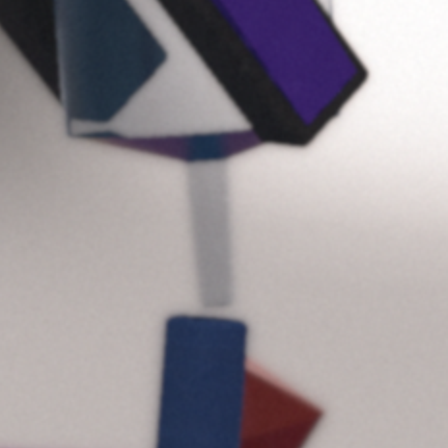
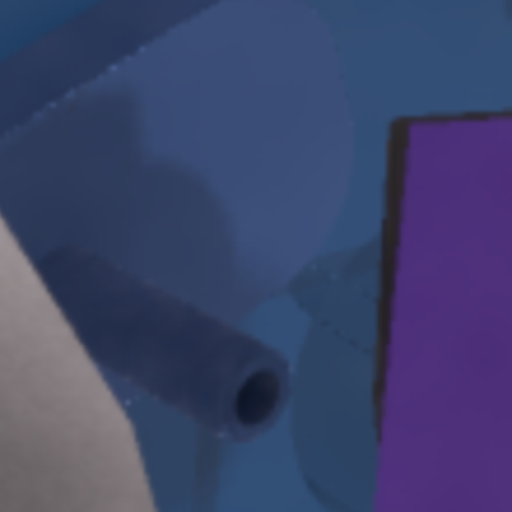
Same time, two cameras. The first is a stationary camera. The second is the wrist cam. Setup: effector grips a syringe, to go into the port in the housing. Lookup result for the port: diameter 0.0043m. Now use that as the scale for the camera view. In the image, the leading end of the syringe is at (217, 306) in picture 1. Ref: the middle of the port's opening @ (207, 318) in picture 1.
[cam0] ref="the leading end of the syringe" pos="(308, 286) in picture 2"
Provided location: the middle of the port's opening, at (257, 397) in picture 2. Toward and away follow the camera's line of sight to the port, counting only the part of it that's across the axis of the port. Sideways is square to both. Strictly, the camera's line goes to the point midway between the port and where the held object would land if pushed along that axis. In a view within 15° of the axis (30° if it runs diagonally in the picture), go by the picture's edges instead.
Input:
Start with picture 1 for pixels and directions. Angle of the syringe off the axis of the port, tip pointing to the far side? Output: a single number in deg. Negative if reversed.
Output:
1
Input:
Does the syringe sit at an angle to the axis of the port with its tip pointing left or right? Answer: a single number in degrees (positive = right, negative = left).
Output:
9
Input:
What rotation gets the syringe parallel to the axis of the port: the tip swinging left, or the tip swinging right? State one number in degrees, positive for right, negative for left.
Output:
-9
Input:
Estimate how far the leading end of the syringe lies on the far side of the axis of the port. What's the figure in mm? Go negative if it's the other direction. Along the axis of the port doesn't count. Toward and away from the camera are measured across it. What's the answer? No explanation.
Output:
8.5
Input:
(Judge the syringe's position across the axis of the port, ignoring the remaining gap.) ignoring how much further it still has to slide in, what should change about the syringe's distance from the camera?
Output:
make it closer
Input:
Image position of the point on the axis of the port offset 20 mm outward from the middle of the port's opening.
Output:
(225, 81)
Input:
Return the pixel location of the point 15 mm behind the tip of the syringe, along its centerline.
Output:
(204, 133)
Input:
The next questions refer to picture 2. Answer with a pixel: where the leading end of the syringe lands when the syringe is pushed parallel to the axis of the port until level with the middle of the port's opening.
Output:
(304, 284)
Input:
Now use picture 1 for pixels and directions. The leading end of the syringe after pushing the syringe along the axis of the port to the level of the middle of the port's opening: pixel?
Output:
(216, 310)
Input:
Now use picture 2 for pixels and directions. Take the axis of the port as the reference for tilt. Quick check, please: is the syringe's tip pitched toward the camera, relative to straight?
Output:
No
